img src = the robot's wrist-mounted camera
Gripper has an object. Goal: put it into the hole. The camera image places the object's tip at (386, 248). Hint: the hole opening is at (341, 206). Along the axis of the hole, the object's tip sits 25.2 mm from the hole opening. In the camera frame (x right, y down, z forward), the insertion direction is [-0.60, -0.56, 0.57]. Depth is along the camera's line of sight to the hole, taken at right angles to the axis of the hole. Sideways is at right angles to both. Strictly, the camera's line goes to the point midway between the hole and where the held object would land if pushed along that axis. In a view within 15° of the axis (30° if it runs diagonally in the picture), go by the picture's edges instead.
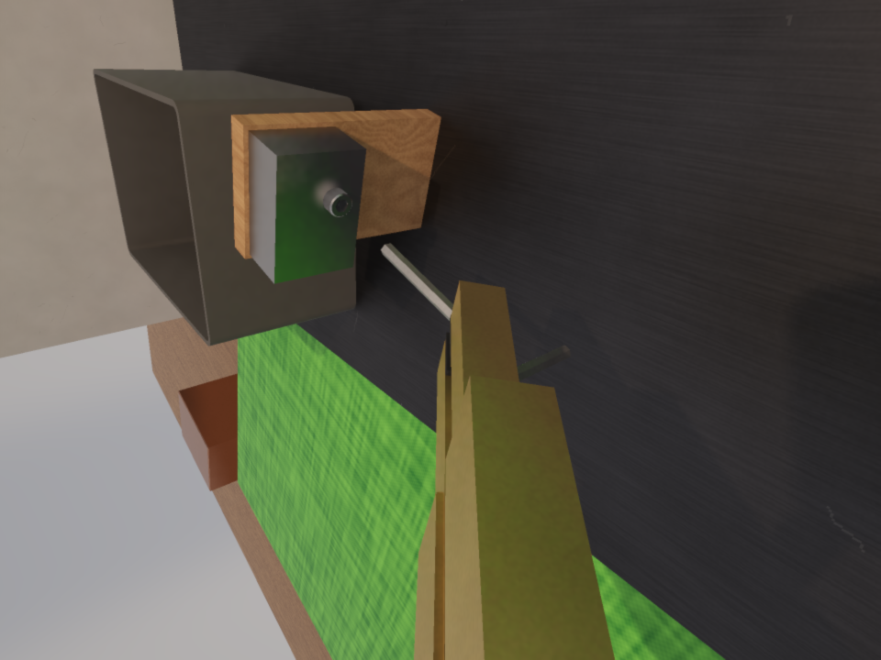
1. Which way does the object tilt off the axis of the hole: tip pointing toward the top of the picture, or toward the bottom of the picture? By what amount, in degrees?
up, 3 degrees
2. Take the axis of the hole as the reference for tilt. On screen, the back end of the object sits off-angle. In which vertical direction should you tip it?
Up
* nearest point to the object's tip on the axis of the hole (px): (386, 245)
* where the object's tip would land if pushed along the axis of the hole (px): (341, 209)
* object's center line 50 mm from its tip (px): (502, 363)
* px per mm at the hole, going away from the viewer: 2.6
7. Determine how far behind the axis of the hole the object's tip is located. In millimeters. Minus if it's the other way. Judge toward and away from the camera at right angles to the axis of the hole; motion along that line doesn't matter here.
0.7
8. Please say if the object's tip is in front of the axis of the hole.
no
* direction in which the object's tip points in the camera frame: [-0.61, -0.63, 0.49]
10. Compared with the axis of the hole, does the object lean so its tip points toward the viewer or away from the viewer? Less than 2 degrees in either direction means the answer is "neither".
toward
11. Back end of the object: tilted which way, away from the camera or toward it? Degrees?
Away from the camera, 6°
